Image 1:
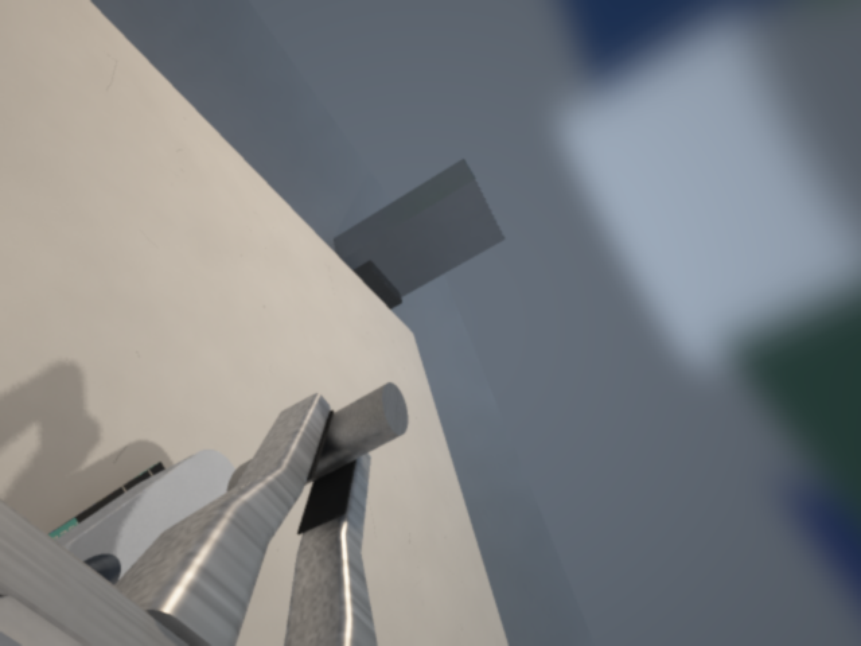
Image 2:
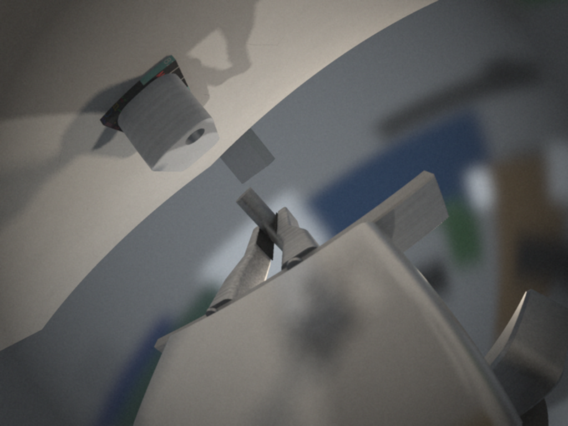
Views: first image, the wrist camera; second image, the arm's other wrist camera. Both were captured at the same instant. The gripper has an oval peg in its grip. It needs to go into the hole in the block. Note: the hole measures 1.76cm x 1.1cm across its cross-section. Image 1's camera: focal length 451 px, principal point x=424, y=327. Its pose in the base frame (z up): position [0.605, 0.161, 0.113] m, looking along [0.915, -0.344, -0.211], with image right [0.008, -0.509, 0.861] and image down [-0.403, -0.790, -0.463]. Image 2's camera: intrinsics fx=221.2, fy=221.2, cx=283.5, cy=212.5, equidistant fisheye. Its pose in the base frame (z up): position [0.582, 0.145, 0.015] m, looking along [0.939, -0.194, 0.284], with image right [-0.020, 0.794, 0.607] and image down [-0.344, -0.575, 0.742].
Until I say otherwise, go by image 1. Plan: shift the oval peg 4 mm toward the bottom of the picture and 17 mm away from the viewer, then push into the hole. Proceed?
Not yet. That move goes the wrong way. Swing the oval peg's tail end 2.4° away from the viewer, pivoting on its leading end. Turn it 16.4° clockwise, as seen from its tail end. Shift the oval peg 4 mm toward the bottom of the picture and 17 mm toward the viewer. Then guide it straight in.
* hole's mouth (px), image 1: x=89, y=583
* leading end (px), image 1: x=245, y=488
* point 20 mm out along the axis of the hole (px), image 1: x=150, y=554
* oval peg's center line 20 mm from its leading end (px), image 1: x=304, y=456
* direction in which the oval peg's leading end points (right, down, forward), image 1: [-0.84, 0.49, 0.25]
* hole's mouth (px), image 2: x=195, y=136
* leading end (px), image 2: x=243, y=194
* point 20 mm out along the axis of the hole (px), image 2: x=222, y=169
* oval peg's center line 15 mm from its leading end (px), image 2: x=261, y=214
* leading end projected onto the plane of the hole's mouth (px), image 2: x=200, y=142
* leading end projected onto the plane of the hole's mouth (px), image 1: x=143, y=539
